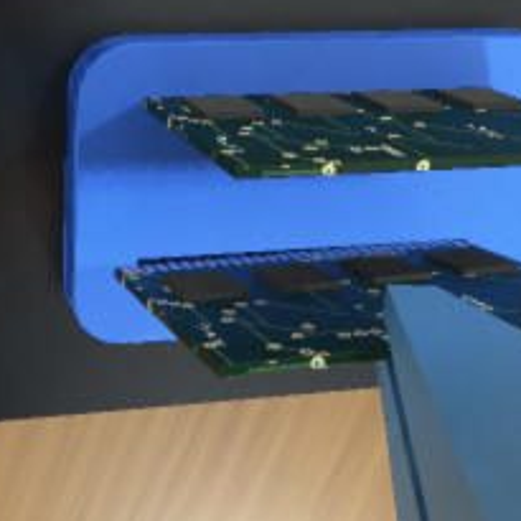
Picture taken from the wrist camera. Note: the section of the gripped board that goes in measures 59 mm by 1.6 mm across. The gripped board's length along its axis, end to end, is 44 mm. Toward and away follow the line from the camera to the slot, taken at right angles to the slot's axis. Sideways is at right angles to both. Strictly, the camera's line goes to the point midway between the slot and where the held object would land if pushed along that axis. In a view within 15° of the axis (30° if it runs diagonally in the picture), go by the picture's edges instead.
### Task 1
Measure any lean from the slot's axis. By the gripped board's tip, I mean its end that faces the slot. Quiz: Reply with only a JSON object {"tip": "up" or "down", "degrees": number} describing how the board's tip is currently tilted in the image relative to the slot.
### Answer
{"tip": "down", "degrees": 5.9}
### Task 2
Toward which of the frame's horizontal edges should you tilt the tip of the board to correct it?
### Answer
Toward the top edge
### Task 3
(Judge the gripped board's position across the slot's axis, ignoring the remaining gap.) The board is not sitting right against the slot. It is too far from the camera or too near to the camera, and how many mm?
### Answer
Too near to the camera, by 6.2 mm.
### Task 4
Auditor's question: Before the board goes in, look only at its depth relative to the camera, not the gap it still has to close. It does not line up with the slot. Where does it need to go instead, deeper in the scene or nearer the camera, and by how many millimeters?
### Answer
Deeper in the scene, 6.2 mm
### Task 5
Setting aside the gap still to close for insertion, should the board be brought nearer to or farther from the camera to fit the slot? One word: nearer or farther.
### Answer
farther
